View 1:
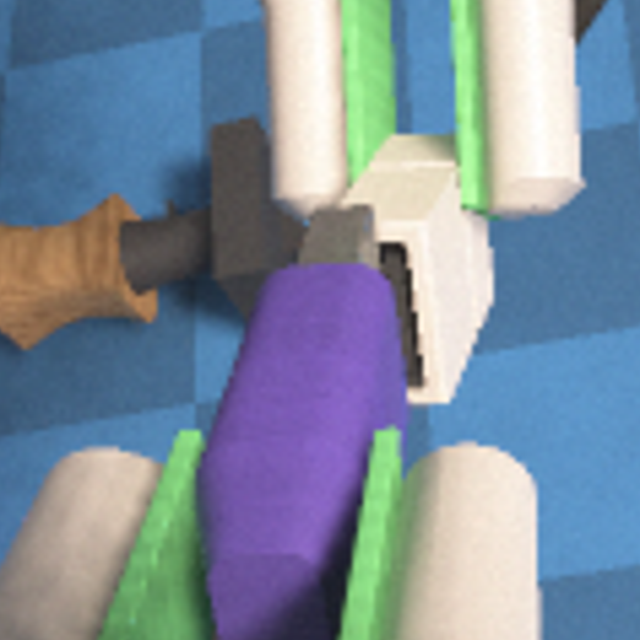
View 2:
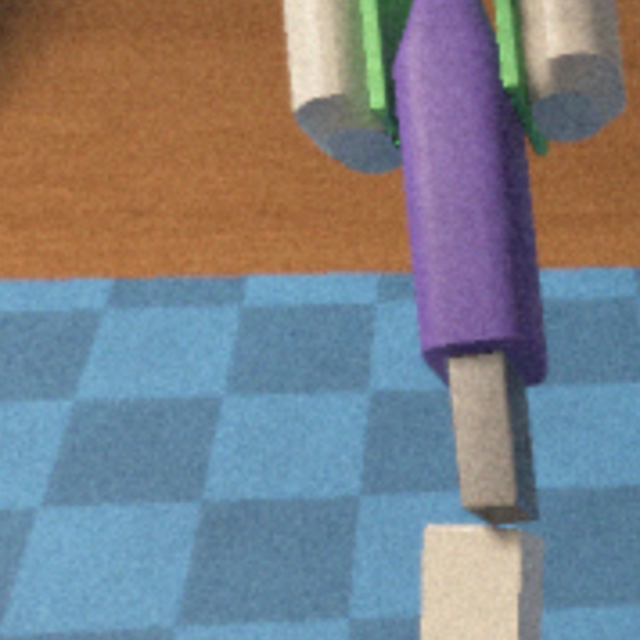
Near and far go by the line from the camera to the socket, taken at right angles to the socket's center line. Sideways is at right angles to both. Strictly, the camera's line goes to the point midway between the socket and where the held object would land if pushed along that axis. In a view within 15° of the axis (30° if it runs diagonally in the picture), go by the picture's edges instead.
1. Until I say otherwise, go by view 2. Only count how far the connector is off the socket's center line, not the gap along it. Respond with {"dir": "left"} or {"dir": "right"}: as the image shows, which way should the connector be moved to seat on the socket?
{"dir": "left"}

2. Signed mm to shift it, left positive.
1.2 mm

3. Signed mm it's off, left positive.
-1.2 mm

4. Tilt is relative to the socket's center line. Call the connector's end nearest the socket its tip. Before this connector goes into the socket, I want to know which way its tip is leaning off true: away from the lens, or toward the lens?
Toward the lens

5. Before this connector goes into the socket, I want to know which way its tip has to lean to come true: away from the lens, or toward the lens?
Away from the lens

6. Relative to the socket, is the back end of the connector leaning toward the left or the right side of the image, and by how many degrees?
Toward the left side, 7 degrees

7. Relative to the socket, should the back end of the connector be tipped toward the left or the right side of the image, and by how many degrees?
Toward the right side, 7 degrees

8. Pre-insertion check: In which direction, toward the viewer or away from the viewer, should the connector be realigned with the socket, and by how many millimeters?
Away from the viewer, 4.0 mm
